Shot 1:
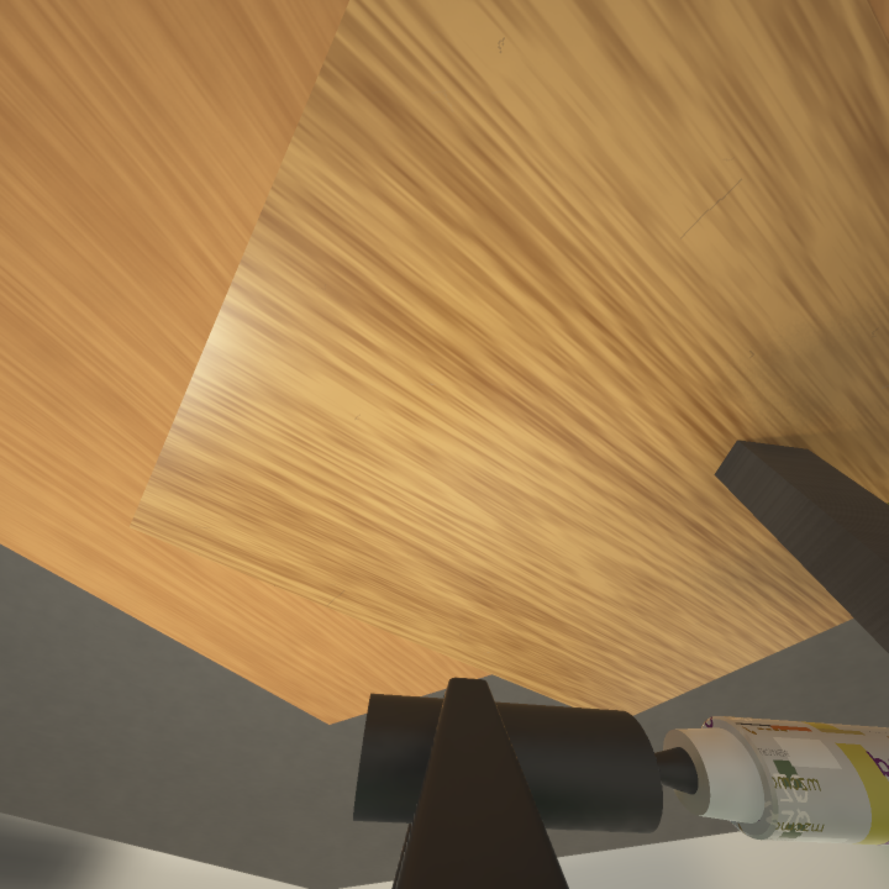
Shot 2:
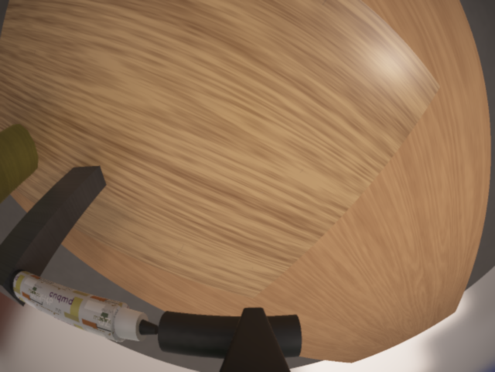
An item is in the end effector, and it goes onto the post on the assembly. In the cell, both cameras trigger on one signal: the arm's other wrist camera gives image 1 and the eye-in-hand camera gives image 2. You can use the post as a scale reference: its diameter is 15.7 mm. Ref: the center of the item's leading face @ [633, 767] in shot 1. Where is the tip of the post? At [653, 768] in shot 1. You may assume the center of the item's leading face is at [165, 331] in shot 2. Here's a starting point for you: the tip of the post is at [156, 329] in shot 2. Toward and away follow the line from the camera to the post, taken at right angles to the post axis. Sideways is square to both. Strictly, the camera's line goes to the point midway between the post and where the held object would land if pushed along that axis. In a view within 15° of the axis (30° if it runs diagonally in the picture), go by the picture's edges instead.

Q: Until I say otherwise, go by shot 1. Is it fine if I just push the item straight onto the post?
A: Yes. It's lined up and straight, so guide it straight on.
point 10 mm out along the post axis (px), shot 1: [608, 765]
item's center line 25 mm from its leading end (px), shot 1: [519, 760]
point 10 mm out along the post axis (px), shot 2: [177, 333]
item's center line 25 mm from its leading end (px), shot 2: [221, 337]
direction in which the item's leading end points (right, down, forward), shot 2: [-1.00, 0.00, 0.00]
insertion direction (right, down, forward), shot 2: [-1.00, 0.00, 0.00]
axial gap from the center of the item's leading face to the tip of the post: 4 mm
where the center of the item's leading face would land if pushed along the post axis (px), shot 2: [156, 329]
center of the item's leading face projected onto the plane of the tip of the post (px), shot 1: [653, 768]
